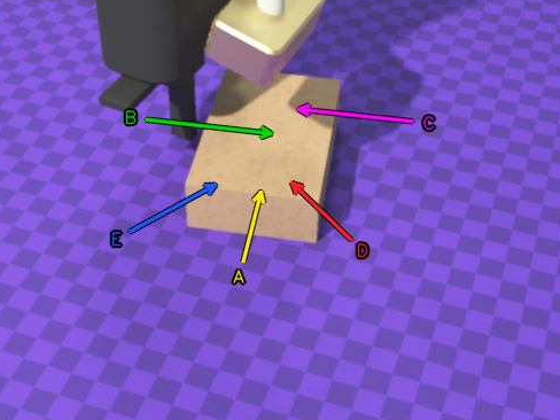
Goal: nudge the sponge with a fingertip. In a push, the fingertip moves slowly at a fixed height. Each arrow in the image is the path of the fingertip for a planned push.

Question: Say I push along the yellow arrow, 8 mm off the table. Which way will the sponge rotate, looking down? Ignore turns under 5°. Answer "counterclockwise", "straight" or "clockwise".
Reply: straight
